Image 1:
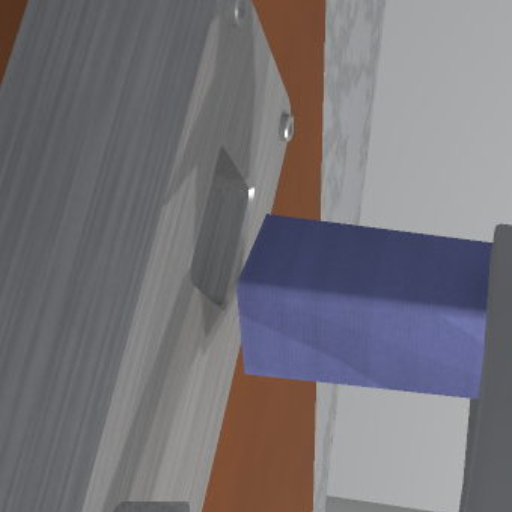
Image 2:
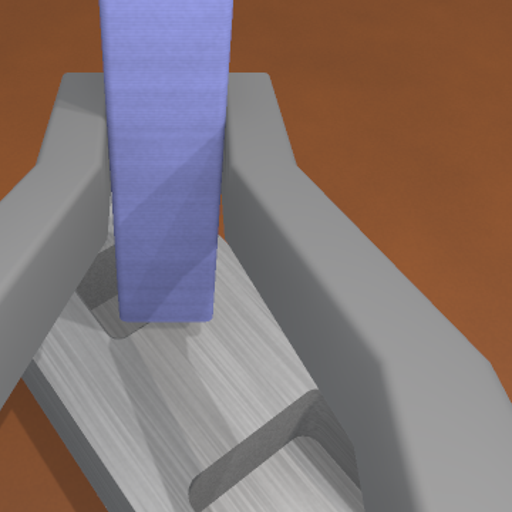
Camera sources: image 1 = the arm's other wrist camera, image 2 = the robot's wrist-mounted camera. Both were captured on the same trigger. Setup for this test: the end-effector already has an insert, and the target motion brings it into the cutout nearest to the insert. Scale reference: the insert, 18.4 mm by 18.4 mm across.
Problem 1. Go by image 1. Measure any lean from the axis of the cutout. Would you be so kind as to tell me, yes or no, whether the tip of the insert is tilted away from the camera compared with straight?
No
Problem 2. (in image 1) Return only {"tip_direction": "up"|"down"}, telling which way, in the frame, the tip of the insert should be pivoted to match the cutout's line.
{"tip_direction": "up"}
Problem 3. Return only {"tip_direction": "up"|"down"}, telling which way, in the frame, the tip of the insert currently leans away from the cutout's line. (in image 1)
{"tip_direction": "down"}
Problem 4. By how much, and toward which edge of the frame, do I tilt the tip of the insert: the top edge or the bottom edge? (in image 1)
3° toward the top edge
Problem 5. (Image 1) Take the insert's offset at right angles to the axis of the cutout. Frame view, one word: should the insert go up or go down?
up
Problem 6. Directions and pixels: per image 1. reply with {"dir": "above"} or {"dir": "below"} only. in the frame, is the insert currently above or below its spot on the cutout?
{"dir": "below"}
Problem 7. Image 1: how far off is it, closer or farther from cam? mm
farther, 1.7 mm
